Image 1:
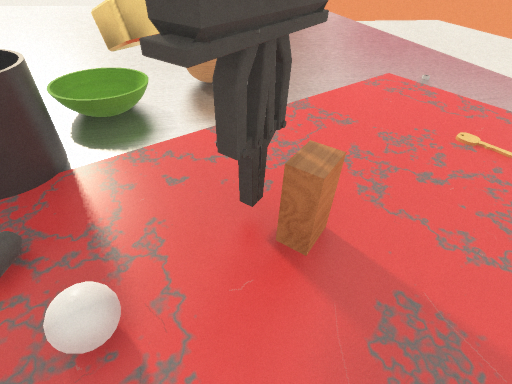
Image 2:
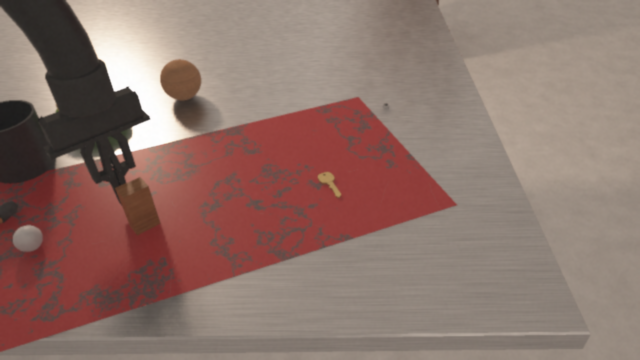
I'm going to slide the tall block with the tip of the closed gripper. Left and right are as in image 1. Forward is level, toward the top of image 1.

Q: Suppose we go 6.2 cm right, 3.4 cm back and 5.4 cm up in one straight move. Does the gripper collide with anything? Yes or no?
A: Yes
